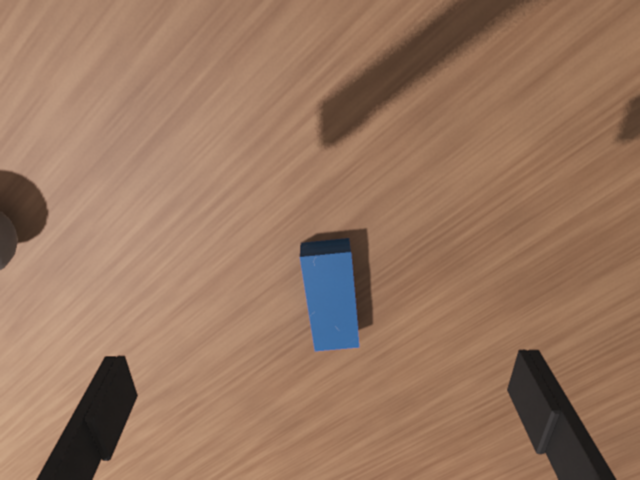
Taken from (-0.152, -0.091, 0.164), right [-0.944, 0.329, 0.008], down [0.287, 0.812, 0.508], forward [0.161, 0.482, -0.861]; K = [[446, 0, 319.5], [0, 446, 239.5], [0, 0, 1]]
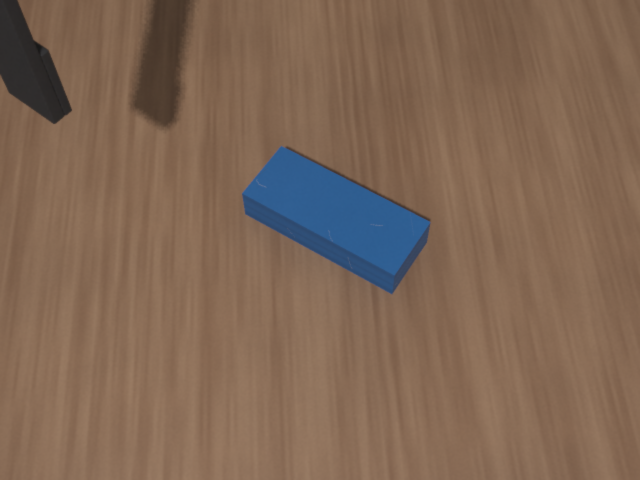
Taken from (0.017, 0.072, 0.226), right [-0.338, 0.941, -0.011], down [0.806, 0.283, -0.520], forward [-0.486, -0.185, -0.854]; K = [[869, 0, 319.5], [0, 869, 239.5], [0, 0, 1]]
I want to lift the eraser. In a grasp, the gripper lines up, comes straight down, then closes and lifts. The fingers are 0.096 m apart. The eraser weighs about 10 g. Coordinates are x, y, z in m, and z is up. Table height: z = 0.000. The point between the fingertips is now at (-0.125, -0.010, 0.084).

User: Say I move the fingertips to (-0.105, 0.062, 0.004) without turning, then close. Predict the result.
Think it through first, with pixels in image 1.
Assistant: Open fingertips: (232, 357) and (428, 354)
Their height above the table: 0.004 m
Way in: clear.
Between the pads: nothing. They close 0.003 m to the side of it.
Answer: The fingers miss it, and close on air.
